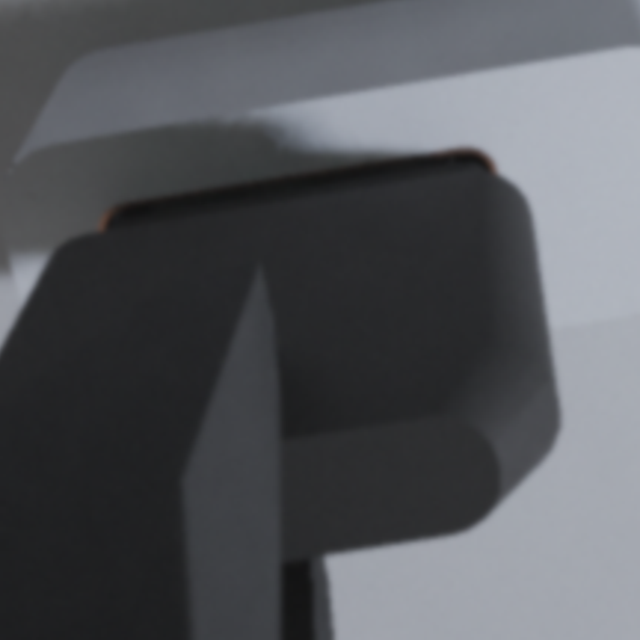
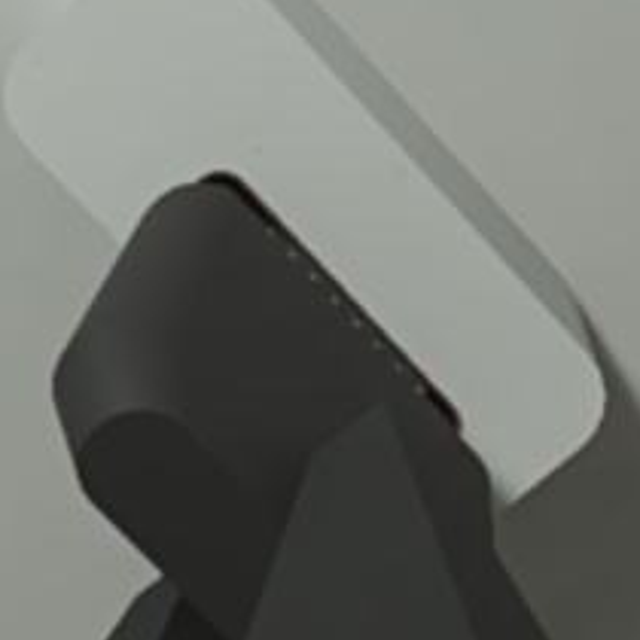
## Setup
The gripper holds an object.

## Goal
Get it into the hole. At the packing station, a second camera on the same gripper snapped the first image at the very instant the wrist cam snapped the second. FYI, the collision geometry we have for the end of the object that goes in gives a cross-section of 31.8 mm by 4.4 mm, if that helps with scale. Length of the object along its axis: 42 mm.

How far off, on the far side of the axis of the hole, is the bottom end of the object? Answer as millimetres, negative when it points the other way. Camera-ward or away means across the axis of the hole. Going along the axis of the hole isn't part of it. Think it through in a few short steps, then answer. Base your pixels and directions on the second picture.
The second picture: leading end at (326,323), hole at (327,316)
The first picture: leading end at (296,214), hole at (298,206)
Let g be the gap along the axis, d the offset away from the second picture's camera, and s the offset to the right in the second picture
s ≈ 0.0 mm
In the second picture it looks 0.6 mm out along the axis: 0.36 g + 0.93 d = 0.6
In the first picture it looks 0.7 mm out along the axis: 0.44 g - 0.41 d + 0.8 s = 0.7
Solving: g = 1.6 mm, d = 0.0 mm
Answer: 0.0
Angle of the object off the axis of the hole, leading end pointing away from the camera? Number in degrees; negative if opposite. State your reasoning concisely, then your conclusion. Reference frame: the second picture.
If it were straight, the object would be seen about 21° from end-on
It's seen about 24° from end-on
Its rear end leans 24 - 21 = 3° away from the camera, so its leading end points toward the camera
Answer: -3
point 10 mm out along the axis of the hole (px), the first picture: (288,264)
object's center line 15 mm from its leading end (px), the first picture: (279,297)
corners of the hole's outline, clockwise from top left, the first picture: (101,211), (484,147), (494,200), (115,263)
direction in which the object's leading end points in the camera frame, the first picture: [0.00, -0.23, 0.97]
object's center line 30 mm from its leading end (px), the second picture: (290,501)
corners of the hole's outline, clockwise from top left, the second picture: (183,203), (224,167), (465,425), (425,458)
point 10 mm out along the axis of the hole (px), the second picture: (323,360)
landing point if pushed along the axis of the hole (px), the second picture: (326,316)
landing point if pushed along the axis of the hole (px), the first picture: (298,205)
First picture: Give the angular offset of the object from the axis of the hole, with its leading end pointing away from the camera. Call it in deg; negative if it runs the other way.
3
